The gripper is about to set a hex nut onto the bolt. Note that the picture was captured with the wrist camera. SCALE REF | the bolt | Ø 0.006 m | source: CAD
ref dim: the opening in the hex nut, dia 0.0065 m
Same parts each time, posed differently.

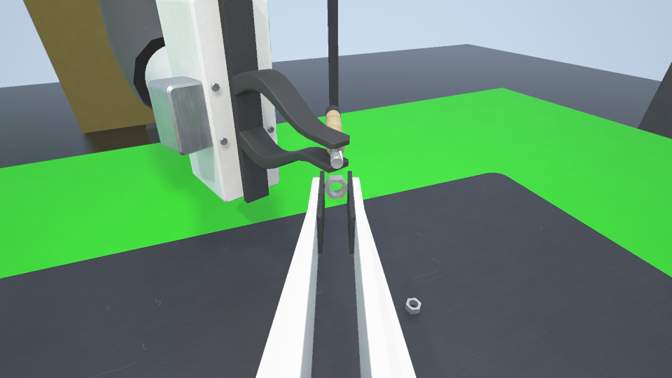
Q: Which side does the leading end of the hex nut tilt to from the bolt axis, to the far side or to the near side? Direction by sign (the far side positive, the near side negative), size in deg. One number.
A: 2
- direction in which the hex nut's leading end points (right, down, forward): [-0.07, -0.47, 0.88]
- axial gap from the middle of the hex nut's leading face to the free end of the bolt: 1.4 mm

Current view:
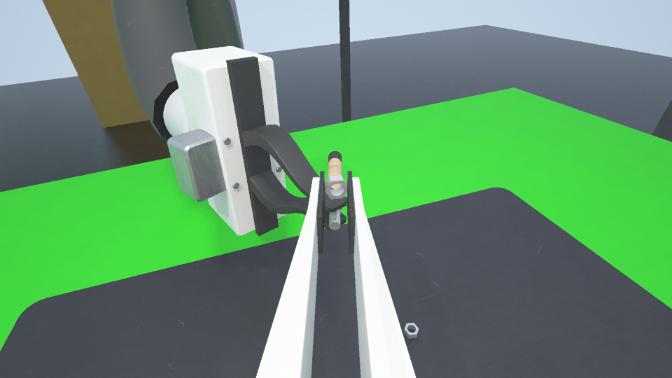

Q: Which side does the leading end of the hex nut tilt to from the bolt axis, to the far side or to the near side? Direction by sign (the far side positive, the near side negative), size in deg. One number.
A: -1
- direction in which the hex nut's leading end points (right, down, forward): [-0.17, -0.55, 0.82]
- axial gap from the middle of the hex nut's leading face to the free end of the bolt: 1.0 mm
